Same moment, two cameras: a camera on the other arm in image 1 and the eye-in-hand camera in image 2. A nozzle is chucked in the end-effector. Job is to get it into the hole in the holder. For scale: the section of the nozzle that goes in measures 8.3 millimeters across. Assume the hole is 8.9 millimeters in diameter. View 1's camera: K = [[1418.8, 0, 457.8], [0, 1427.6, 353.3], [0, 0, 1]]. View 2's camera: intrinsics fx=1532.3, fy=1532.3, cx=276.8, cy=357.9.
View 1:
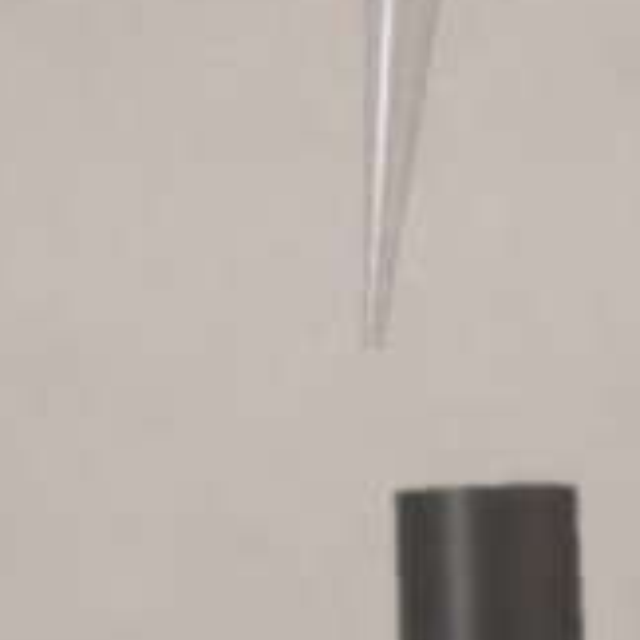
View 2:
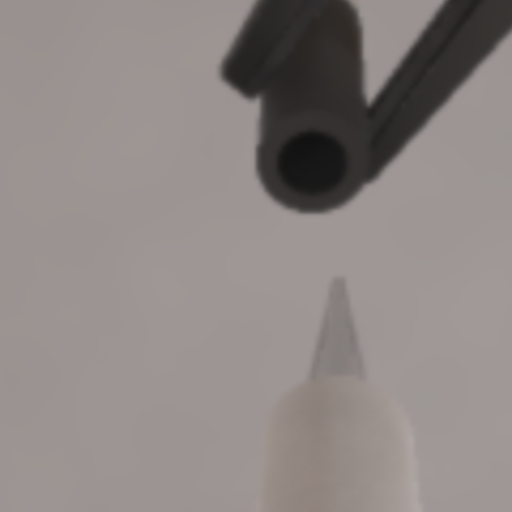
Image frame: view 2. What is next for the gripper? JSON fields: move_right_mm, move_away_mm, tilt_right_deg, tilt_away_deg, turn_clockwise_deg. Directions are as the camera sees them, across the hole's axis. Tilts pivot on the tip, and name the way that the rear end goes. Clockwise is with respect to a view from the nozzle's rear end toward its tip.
{"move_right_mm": -3.0, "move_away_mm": -10.0, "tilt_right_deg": 1, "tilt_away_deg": 10, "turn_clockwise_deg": 0}
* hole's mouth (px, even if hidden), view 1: [485, 489]
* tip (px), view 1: [372, 349]
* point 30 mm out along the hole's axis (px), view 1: [471, 110]
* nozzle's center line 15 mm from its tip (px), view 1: [387, 166]
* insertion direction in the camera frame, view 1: [0.04, 0.99, -0.15]
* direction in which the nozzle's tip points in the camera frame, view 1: [-0.08, 1.00, -0.02]
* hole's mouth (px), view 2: [312, 163]
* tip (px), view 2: [338, 283]
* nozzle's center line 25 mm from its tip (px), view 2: [338, 368]
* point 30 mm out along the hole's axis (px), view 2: [311, 289]
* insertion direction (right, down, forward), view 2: [0.02, -0.56, 0.83]
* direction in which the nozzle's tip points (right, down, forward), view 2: [0.04, -0.41, 0.91]
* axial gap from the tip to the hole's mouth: 1.20 cm
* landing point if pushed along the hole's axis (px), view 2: [337, 234]
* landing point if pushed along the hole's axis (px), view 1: [376, 497]

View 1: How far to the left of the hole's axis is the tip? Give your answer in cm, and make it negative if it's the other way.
0.86

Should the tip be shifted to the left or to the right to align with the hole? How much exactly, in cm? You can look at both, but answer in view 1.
0.86 cm right

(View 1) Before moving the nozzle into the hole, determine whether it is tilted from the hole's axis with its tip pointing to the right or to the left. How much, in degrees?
7 deg left

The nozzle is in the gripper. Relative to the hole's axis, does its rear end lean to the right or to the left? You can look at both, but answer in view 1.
right
